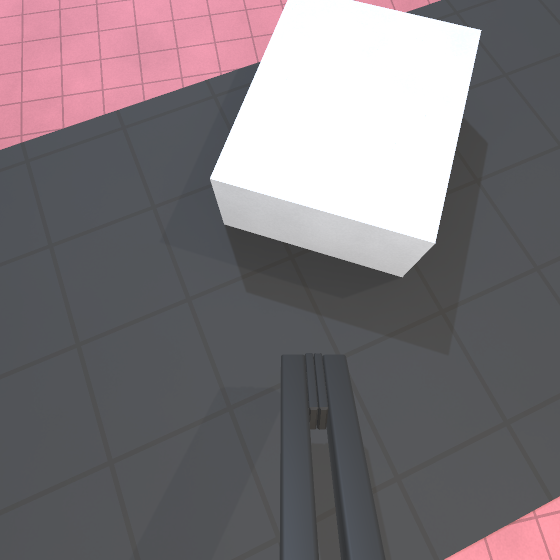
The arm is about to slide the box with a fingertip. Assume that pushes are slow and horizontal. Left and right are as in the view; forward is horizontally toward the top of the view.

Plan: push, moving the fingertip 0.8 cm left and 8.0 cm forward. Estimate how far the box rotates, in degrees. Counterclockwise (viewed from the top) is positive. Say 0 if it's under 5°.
-14

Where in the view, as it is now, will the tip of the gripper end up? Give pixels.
[286, 143]

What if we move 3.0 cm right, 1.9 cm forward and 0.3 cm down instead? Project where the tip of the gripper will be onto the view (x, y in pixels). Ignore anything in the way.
[400, 305]

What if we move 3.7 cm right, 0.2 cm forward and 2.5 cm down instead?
[407, 364]

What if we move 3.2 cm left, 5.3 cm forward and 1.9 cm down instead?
[224, 232]

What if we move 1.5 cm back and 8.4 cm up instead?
[396, 441]
